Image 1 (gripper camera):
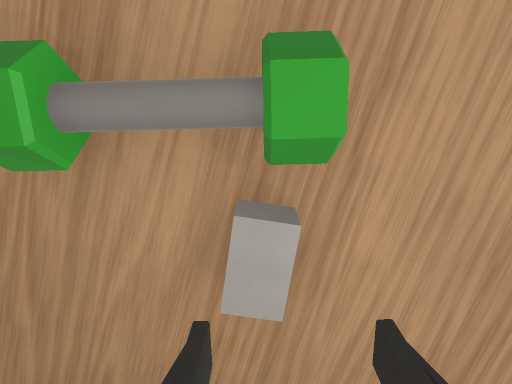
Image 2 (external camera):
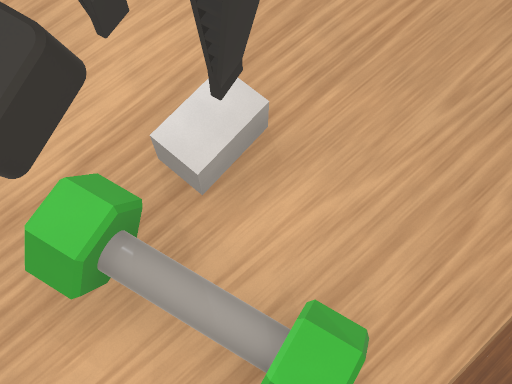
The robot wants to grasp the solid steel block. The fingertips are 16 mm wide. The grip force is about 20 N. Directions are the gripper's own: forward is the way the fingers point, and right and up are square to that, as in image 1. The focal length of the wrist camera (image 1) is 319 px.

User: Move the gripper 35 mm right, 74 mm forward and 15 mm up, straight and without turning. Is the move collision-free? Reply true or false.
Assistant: false

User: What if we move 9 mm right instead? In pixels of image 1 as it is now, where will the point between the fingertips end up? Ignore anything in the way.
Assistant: (317, 342)

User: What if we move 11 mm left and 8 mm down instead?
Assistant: (259, 362)

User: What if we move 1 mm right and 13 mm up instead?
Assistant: (294, 309)

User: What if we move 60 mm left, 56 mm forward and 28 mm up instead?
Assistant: (160, 215)
